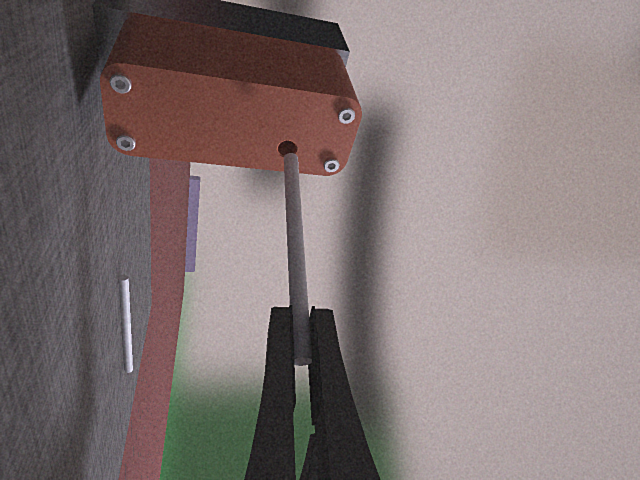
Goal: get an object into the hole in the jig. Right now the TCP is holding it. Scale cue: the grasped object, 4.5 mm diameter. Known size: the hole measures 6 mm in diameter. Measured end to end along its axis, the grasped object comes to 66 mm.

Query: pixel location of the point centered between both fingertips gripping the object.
(299, 317)

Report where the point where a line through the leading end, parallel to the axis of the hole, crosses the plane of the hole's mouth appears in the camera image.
(288, 142)

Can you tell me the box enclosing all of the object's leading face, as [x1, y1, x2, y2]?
[283, 153, 297, 163]

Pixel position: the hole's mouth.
(287, 149)

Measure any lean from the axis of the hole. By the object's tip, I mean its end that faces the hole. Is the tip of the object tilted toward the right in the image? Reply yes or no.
yes

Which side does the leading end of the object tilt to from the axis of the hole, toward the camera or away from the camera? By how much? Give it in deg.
toward, 5°

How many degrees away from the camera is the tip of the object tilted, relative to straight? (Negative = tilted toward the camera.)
-5°

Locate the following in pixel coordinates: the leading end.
(290, 158)

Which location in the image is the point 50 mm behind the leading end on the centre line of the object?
(298, 297)

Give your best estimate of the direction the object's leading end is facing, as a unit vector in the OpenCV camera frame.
[-0.08, -0.78, 0.62]

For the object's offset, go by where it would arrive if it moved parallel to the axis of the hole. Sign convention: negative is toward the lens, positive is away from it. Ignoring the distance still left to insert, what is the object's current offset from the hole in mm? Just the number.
-2
